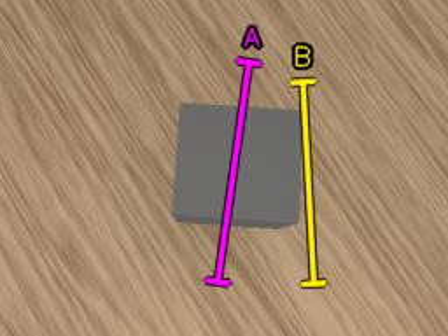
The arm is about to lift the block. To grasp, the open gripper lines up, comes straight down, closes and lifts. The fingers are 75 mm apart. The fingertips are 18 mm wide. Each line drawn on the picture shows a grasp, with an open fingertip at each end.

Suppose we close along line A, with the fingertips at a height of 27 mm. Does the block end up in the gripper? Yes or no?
Yes
